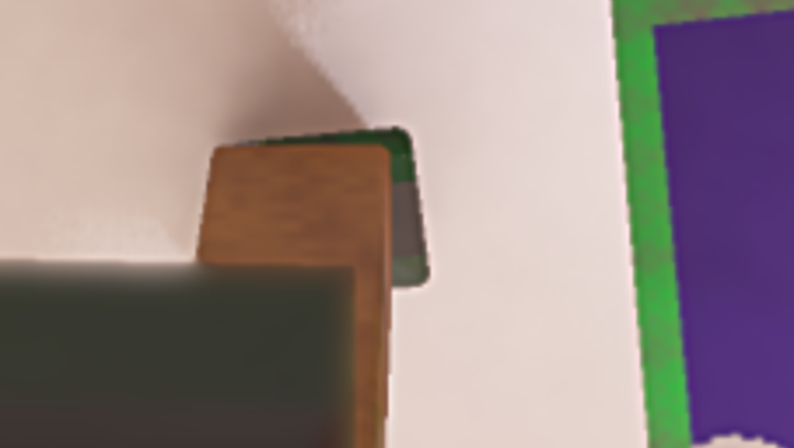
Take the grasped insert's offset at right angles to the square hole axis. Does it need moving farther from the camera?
No.
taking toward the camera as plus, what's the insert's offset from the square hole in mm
-0.8 mm
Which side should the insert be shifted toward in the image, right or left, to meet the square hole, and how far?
Right, 1.8 mm
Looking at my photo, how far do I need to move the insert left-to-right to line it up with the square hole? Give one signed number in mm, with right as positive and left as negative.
+1.8 mm
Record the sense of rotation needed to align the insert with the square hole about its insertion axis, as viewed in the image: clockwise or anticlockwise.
anticlockwise
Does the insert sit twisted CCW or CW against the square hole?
It sits twisted 6° CW.
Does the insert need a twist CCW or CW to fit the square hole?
It needs a 6° twist CCW.
